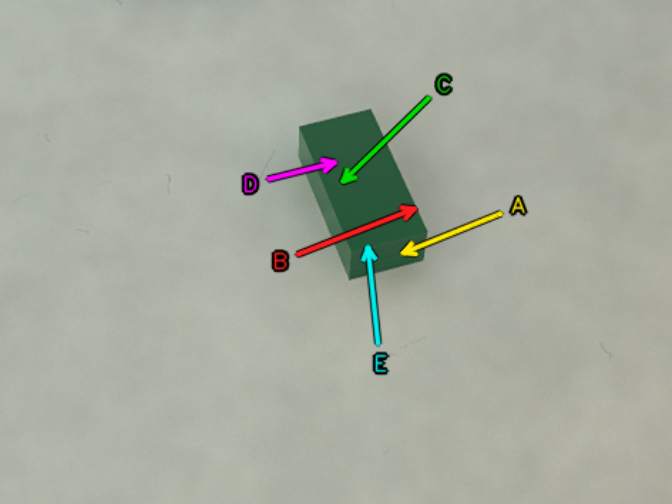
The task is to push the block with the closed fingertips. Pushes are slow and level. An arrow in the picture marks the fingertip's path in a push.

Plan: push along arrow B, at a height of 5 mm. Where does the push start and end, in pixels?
From (297, 254) to (414, 208)

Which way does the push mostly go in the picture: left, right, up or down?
right

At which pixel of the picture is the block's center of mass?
(360, 192)

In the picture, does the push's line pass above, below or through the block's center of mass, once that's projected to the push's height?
Below it

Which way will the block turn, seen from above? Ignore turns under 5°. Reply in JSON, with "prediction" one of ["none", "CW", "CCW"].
{"prediction": "CCW"}
